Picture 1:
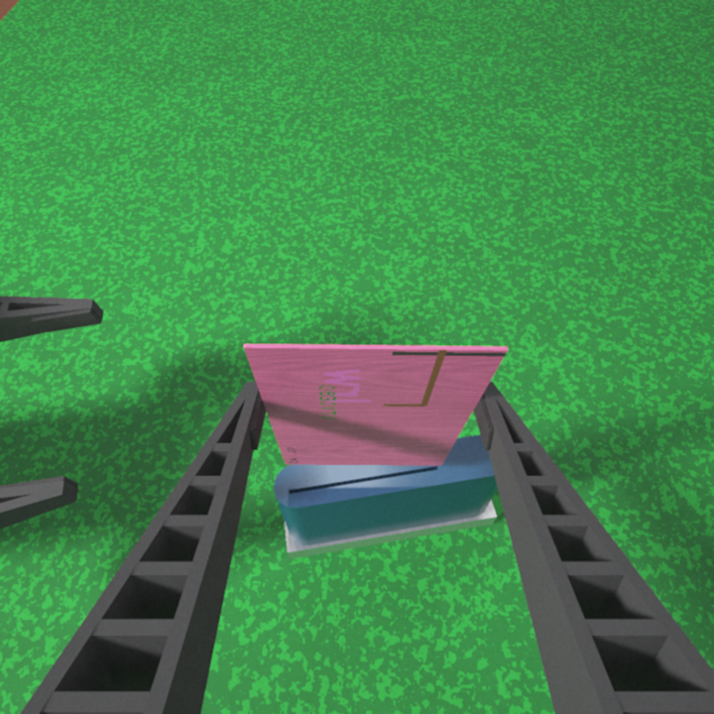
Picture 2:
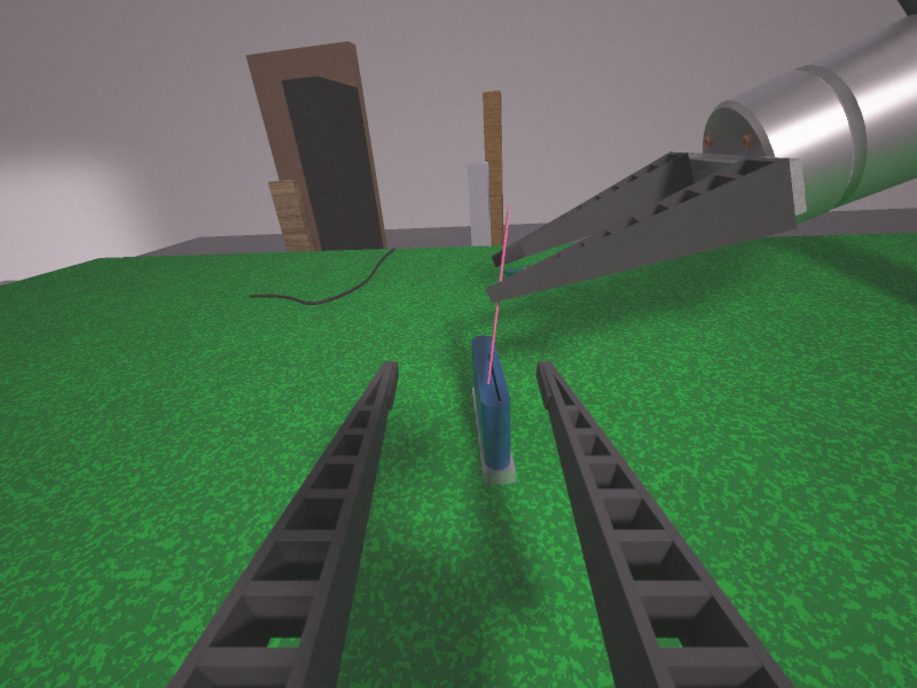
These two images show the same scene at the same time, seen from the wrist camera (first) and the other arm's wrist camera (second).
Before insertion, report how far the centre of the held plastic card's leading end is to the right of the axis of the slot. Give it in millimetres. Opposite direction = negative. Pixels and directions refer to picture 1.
0
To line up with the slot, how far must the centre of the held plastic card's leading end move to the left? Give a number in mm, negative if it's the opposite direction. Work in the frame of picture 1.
0
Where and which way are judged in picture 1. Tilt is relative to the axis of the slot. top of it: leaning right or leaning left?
right
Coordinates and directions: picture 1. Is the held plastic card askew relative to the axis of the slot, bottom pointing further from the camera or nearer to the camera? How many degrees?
further, 8°
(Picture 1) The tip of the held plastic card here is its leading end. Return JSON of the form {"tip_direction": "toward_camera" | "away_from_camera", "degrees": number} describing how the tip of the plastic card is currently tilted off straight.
{"tip_direction": "away_from_camera", "degrees": 8}
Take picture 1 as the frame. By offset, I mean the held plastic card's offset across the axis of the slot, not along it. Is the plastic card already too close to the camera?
No
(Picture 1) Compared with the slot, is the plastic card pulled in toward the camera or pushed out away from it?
Pushed out
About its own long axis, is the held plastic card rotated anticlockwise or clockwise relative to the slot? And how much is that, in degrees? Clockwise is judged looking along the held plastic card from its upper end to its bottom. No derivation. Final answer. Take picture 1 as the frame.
clockwise, 9°
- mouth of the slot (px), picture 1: [364, 479]
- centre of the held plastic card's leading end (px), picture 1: [363, 464]
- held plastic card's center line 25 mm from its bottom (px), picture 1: [366, 441]
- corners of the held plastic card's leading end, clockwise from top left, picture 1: [289, 462], [437, 463], [437, 465], [289, 464]
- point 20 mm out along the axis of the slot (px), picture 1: [364, 456]
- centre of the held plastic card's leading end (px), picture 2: [490, 360]
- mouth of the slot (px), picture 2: [493, 374]
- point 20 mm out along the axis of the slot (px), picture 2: [492, 346]
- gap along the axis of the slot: 11 mm
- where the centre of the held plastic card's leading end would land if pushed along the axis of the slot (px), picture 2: [491, 375]
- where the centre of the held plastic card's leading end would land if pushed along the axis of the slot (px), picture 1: [363, 475]
